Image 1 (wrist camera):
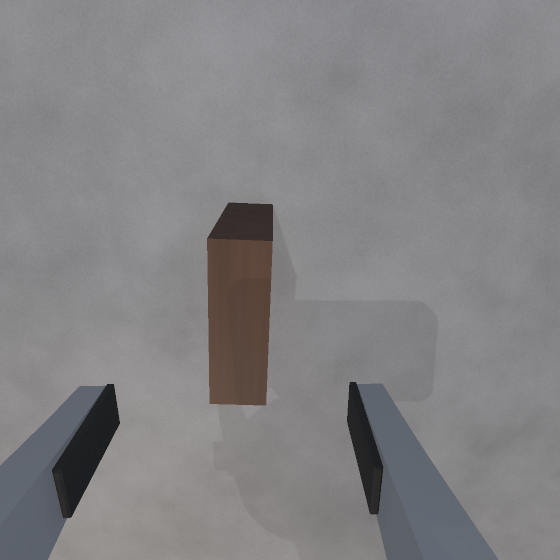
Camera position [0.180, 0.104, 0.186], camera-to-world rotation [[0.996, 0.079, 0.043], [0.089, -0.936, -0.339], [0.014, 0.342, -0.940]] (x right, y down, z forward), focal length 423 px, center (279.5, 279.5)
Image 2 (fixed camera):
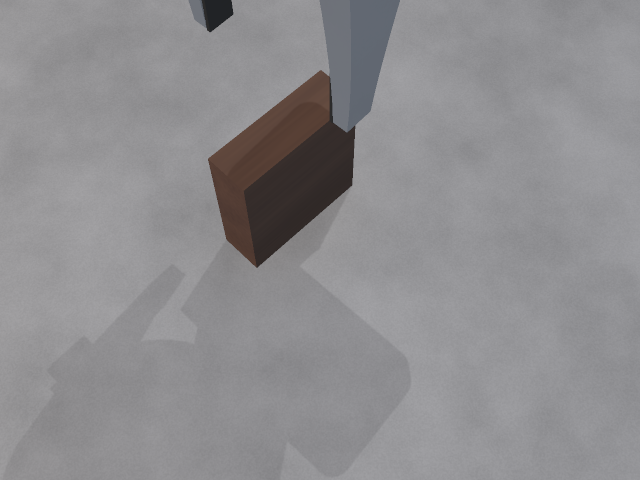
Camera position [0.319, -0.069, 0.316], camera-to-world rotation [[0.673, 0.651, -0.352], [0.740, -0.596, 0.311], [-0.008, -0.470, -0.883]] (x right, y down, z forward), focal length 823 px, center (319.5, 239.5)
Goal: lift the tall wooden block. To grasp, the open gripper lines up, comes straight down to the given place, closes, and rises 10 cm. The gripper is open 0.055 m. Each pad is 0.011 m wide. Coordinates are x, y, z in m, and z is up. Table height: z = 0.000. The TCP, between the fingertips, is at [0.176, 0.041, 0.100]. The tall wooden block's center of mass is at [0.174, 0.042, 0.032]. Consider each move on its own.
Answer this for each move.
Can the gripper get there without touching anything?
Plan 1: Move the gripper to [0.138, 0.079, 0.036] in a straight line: No.
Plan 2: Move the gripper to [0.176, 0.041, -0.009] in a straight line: No.
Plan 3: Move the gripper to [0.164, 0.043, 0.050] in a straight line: Yes.
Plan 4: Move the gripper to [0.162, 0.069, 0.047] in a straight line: Yes.
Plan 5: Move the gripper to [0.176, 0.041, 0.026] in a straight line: Yes.
